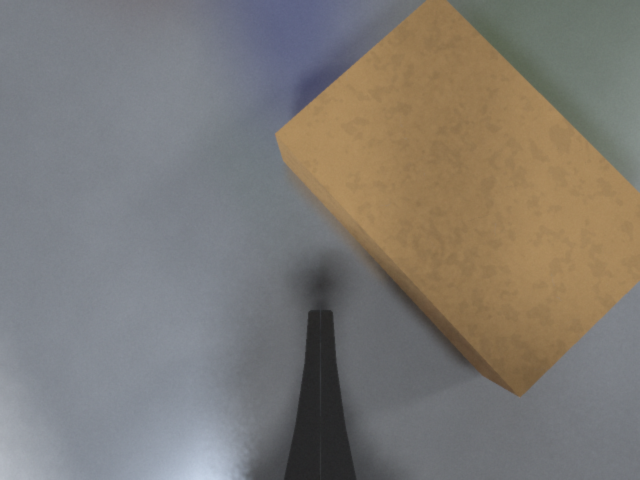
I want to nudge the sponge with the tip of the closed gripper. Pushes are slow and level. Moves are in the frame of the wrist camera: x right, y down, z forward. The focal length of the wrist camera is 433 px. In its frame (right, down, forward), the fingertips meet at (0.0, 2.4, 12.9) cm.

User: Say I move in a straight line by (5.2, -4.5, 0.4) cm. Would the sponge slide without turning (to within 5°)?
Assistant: Yes

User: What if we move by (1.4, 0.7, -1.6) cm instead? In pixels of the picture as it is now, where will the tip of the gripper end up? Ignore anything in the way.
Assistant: (376, 359)

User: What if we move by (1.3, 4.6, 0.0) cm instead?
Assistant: (362, 476)
